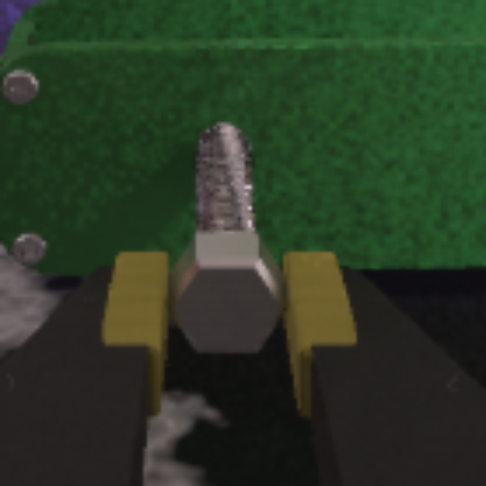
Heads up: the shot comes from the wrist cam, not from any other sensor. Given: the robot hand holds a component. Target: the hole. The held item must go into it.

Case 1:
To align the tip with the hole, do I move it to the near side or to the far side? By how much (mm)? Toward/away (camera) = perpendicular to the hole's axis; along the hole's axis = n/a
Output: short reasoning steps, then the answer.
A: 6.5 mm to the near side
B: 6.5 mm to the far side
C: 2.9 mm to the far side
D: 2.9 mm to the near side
Tip at (223, 146), hole at (224, 163)
Gap along the axis ≈ 0.4 mm
Pushed straight in, it lands at (223, 146)
Its miss has a component of 17.8 px to the near side
Scale that way ≈ 6.09 px/mm
Offset = 17.8 / 6.09 = 2.9 mm
Answer: C
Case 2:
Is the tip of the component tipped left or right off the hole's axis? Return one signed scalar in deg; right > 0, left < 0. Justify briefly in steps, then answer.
Tip at (223, 146)
30 mm back along its center line: (225, 243)
If it were straight, that would be at (237, 237)
The difference has a component of 12.3 px left
At about 7.89 px/mm, that's 12.3 / 7.89 = 1.6 mm
Its rear end leans asin(1.6 / 30) = 3° that way, so its tip points right
Answer: +3
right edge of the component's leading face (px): (248, 143)
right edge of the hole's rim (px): (254, 159)
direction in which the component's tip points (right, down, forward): [0.01, -0.37, 0.93]
